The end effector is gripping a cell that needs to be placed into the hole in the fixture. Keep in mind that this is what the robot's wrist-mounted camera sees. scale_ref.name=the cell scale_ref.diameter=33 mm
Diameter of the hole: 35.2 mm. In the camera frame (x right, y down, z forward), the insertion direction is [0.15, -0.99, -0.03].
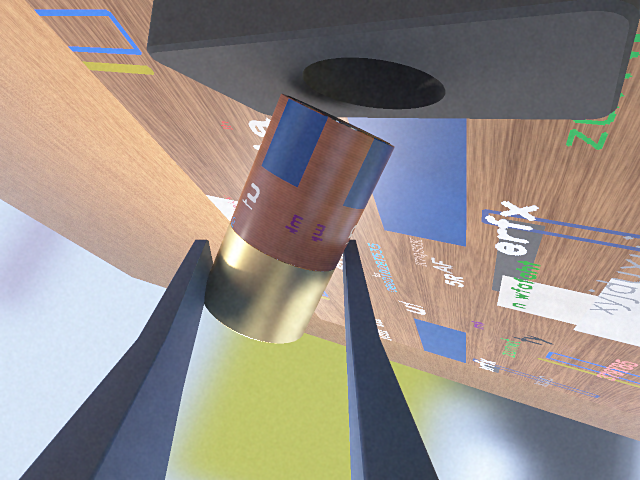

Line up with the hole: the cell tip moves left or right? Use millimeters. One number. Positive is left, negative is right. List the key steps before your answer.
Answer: Leading end at (339, 119), hole at (372, 87)
Gap along the axis ≈ 7.2 mm
Pushed straight in, it lands at (343, 92)
Its miss has a component of 28.0 px left
Scale that way ≈ 3.91 px/mm
Offset = 28.0 / 3.91 = 7.2 mm
Answer: -7.2
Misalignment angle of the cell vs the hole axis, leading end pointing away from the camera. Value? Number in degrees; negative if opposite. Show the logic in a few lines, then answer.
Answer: If it were straight, the cell would be seen about 76° from end-on
It's seen about 91° from end-on
Its tail end leans 91 - 76 = 15° away from the camera, so its leading end points toward the camera
Answer: -15
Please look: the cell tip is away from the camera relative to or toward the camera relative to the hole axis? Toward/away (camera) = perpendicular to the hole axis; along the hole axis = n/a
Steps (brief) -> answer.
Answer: Leading end at (339, 119), hole at (372, 87)
Gap along the axis ≈ 7.2 mm
Pushed straight in, it lands at (343, 92)
Its miss has a component of 9.6 px away from the camera
Scale that way ≈ 1.26 px/mm
Offset = 9.6 / 1.26 = 7.6 mm
Answer: Away
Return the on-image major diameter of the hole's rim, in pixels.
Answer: 144 px
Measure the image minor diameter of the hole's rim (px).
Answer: 48 px
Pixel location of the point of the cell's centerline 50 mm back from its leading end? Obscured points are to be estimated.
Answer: (268, 279)
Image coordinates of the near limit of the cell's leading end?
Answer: (332, 117)
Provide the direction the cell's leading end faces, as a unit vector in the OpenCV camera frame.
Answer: [0.41, -0.87, -0.27]
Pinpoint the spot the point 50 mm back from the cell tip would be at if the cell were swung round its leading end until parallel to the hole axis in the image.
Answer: (310, 304)
